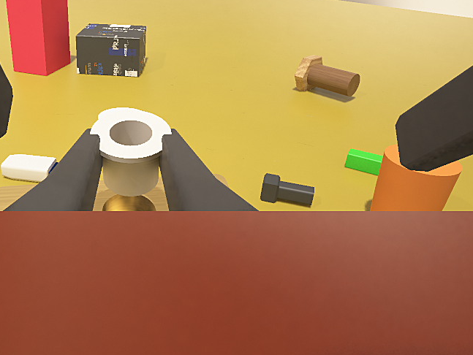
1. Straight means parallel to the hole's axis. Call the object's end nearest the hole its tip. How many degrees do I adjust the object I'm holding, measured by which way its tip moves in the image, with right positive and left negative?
-2°
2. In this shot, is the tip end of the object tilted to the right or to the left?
It's tilted to the right.
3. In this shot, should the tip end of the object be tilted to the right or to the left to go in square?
It should be tilted to the left.
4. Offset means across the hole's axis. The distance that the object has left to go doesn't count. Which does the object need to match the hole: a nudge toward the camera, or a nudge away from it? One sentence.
It needs a nudge toward the camera.
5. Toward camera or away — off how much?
2 mm away from the camera.
